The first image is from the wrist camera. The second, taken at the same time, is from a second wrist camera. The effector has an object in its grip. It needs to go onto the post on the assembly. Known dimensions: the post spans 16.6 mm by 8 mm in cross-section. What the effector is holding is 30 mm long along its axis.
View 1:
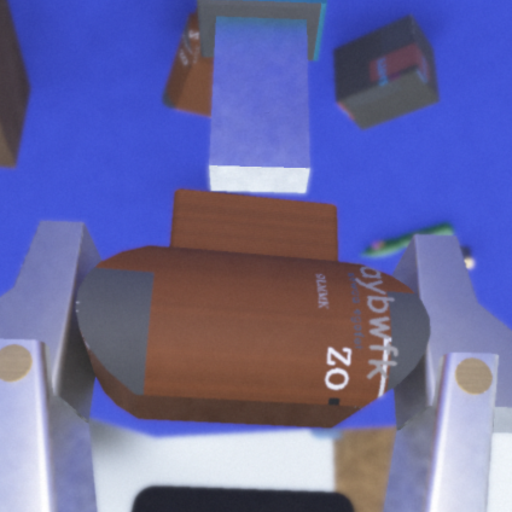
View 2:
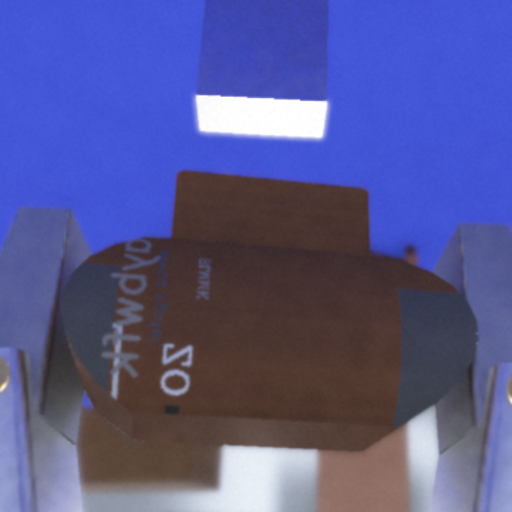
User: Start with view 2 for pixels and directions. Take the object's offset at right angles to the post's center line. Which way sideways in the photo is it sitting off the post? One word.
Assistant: right

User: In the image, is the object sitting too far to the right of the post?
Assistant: Yes

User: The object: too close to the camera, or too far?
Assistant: Too far

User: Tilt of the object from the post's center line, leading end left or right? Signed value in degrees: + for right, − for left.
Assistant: -1

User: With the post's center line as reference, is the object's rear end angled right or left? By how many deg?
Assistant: 1° right

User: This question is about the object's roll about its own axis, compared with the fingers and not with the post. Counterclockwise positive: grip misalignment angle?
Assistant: -7°

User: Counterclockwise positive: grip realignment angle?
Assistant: +7°

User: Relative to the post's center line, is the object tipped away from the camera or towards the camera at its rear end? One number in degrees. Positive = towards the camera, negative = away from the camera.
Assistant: 0

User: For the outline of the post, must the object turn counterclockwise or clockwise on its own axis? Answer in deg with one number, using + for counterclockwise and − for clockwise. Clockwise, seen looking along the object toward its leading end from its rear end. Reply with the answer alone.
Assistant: 7

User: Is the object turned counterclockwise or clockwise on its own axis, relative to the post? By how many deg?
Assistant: 7° clockwise
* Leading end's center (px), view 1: (250, 219)
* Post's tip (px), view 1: (259, 179)
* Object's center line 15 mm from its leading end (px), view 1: (247, 310)
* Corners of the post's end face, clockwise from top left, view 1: (208, 165), (310, 168), (305, 193), (210, 190)
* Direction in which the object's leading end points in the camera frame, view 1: [0.02, -0.92, 0.40]
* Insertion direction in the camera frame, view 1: [0.00, -0.92, 0.40]
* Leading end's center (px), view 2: (267, 206)
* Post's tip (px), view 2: (261, 116)
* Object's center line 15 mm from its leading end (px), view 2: (263, 313)
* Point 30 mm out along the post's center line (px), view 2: (249, 334)
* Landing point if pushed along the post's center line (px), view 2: (270, 139)
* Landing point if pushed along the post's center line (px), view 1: (251, 162)
